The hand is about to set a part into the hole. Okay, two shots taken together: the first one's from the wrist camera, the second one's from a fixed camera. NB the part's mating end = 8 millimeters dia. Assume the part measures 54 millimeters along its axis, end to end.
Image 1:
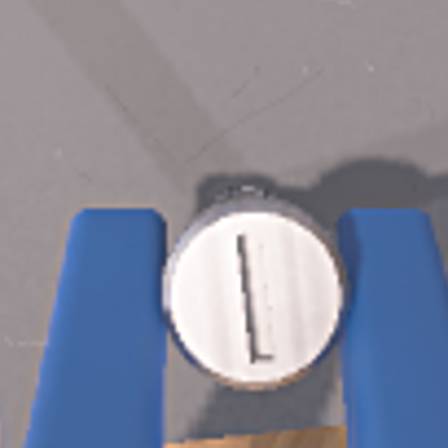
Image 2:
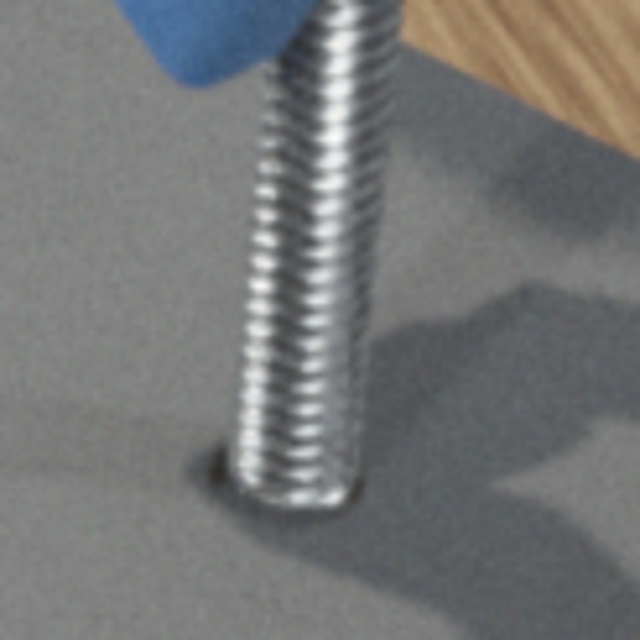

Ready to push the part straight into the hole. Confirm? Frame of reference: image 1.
Yes. It's lined up and straight, so push it straight in.
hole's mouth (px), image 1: (242, 219)
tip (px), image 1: (245, 220)
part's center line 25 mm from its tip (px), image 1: (249, 250)
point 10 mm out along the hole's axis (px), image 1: (243, 230)
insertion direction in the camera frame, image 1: [0.00, -0.09, 1.00]
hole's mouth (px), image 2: (285, 478)
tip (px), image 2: (290, 474)
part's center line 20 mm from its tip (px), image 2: (317, 201)
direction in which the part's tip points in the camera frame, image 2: [-0.03, 0.87, 0.49]
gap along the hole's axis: 0.2 mm
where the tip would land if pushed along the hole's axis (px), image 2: (290, 476)
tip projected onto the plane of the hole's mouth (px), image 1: (245, 220)
